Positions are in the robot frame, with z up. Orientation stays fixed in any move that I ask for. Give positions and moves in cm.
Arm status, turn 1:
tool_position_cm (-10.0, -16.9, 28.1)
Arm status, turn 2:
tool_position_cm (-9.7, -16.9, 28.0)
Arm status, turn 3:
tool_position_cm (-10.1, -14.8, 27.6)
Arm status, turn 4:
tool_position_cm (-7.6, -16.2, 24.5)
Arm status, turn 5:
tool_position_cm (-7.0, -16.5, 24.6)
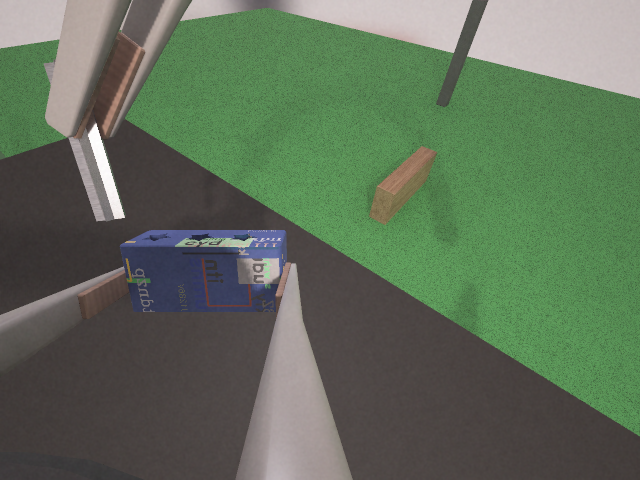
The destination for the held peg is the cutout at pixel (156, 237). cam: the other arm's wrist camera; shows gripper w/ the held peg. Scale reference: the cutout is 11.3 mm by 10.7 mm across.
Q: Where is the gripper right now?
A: (-7.0, -16.5, 24.6)

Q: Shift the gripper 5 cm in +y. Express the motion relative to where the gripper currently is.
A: (0.0, 5.0, 0.0)

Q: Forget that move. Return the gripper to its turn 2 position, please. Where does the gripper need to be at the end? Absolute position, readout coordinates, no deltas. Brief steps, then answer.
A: Now at (-7.0, -16.5, 24.6)
Move by (-2.7, -0.4, 3.4)
x: -7.0 - 2.7 = -9.7
y: -16.5 - 0.4 = -16.9
z: 24.6 + 3.4 = 28.0
So: (-9.7, -16.9, 28.0)
